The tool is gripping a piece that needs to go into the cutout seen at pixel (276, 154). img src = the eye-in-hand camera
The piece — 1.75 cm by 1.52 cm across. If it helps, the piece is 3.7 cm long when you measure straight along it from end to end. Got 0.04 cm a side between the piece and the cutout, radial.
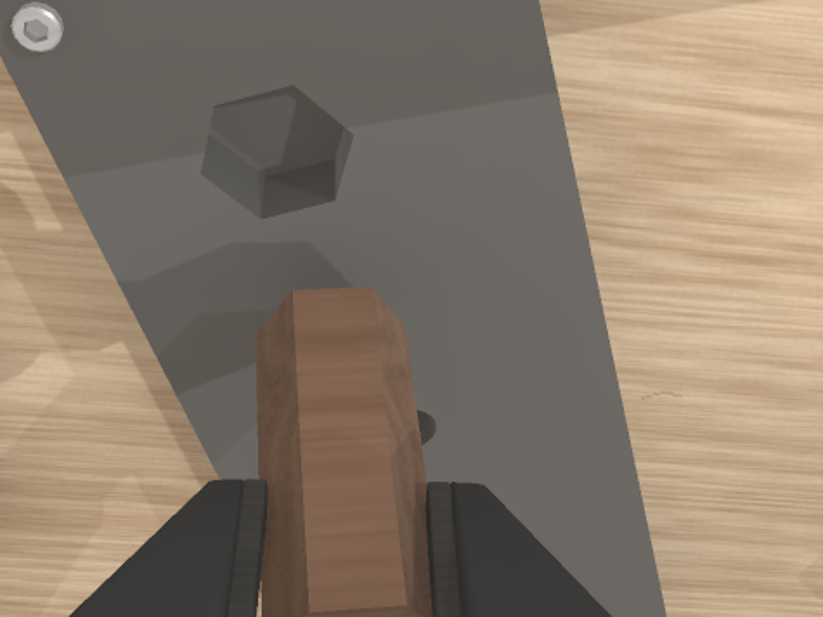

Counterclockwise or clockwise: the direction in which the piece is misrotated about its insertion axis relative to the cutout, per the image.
clockwise

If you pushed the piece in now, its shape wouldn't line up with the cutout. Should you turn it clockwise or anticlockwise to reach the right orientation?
Turn it anticlockwise.

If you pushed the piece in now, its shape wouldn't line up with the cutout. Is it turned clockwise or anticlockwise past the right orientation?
It's turned clockwise past it.

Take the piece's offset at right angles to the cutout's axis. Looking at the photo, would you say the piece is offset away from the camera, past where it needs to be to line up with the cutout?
Yes

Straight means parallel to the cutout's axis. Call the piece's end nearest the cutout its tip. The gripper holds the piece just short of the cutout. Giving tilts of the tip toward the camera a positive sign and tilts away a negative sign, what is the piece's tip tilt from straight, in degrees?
+13°

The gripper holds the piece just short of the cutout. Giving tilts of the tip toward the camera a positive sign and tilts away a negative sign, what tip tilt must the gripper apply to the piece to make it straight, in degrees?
-13°

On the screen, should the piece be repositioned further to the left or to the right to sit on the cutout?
It should be repositioned further to the left.

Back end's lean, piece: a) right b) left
a

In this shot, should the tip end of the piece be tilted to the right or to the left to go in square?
It should be tilted to the right.
